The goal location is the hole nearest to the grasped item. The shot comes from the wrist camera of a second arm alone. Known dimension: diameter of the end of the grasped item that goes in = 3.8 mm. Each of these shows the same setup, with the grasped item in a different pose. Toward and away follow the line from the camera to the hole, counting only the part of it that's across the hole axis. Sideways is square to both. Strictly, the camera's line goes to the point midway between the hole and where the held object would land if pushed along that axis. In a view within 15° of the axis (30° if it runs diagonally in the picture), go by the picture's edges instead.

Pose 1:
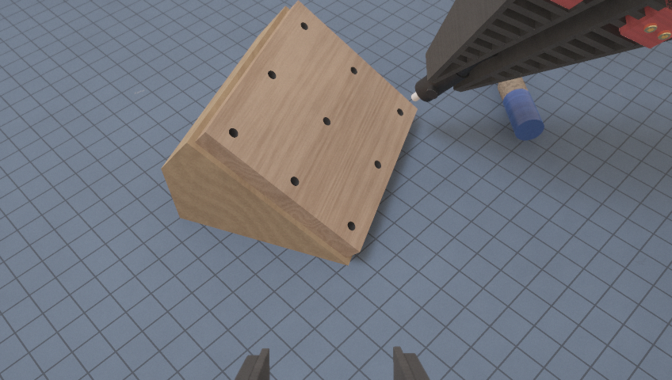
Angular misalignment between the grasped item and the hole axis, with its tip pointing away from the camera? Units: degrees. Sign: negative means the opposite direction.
5.0
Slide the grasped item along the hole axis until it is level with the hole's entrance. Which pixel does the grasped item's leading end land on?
[399, 108]
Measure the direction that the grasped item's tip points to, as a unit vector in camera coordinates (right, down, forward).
[-0.52, 0.30, 0.80]
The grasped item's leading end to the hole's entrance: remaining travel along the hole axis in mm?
10.9 mm

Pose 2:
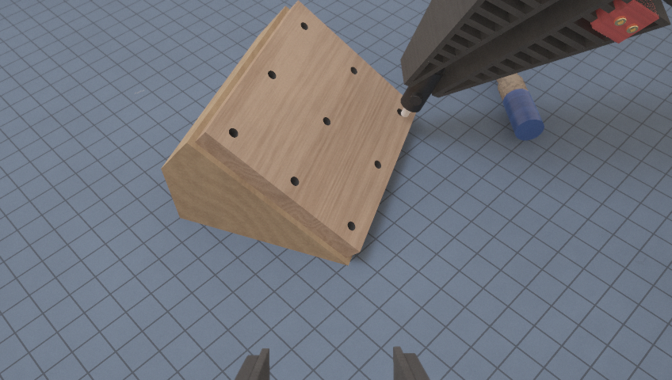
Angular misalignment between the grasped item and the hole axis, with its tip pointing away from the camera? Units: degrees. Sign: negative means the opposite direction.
2.3
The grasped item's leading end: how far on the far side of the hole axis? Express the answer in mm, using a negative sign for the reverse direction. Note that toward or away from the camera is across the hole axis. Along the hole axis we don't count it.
0.1
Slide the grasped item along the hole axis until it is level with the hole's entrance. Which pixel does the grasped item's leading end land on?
[402, 115]
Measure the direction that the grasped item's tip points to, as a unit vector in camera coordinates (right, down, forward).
[-0.34, 0.58, 0.74]
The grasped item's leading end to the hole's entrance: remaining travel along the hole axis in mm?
1.2 mm

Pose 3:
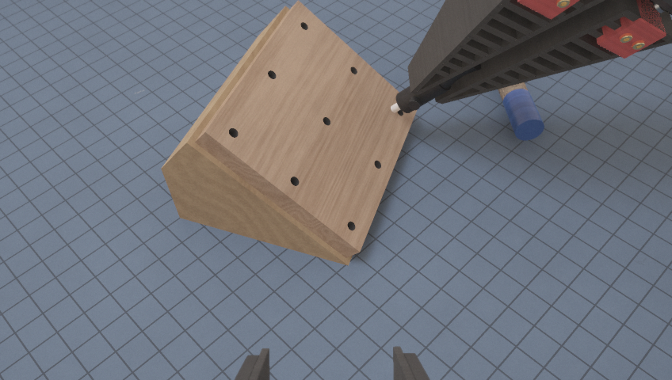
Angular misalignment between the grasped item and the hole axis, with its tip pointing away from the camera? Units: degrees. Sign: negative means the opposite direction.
-2.2
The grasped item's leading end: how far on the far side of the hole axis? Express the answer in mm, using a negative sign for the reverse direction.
-3.9
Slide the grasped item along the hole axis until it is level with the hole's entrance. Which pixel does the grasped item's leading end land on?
[392, 109]
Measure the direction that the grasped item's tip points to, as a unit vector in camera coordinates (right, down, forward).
[-0.62, 0.32, 0.71]
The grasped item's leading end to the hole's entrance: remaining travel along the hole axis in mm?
0.6 mm
